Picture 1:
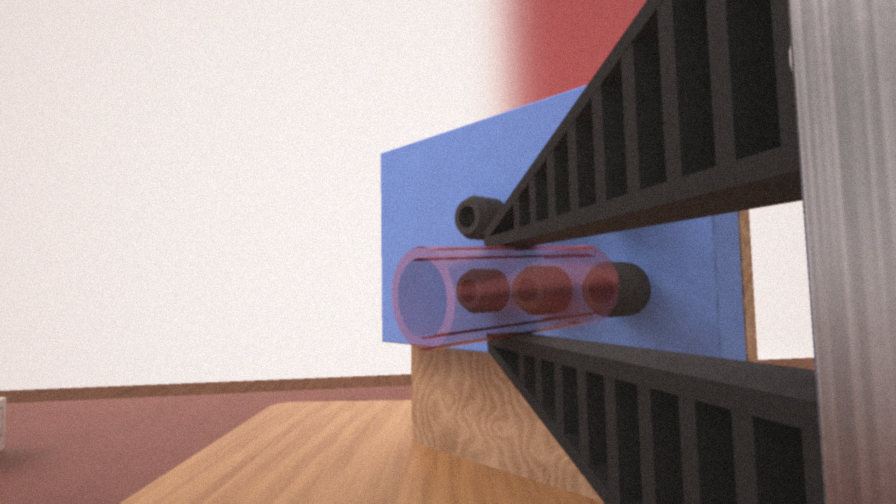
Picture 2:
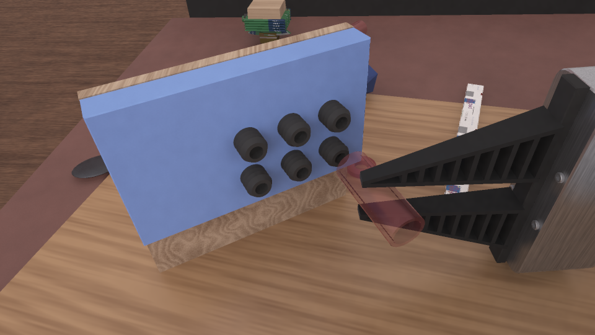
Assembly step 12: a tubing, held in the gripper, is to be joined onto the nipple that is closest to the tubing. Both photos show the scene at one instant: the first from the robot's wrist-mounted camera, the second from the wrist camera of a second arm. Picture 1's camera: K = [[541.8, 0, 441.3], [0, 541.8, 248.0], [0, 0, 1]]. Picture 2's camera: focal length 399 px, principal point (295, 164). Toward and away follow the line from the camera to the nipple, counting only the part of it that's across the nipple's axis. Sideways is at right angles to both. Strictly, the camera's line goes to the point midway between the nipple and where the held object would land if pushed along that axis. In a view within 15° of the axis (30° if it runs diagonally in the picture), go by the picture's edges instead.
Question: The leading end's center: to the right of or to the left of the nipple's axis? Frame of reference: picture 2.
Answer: Right

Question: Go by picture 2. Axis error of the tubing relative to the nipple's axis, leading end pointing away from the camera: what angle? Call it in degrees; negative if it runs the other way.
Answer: -1

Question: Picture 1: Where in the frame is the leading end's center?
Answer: (584, 284)

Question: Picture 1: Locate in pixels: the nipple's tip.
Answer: (601, 289)

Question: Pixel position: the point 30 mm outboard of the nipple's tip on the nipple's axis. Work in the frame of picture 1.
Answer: (531, 291)

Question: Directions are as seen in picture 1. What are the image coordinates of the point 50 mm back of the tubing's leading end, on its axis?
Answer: (432, 297)

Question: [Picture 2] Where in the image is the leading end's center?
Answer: (351, 165)

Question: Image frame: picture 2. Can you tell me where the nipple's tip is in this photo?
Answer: (340, 158)

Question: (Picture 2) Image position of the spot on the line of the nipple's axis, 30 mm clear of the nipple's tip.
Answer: (370, 189)

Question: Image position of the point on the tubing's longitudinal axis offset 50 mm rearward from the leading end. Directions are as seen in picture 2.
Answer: (403, 228)

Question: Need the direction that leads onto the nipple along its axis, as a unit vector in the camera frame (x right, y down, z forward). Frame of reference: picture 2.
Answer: [-0.46, -0.56, 0.69]

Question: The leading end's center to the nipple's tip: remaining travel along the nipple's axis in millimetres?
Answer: 9.7 mm

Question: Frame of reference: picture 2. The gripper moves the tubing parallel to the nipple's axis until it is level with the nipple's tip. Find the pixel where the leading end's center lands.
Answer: (342, 155)

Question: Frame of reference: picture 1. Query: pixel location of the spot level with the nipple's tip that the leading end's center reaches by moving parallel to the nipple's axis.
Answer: (605, 284)

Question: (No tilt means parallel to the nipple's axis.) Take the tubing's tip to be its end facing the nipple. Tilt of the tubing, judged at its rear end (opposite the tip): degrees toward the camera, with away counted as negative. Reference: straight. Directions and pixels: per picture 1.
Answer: -3°

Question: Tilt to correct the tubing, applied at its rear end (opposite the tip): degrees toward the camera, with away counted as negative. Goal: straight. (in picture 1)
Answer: 3°
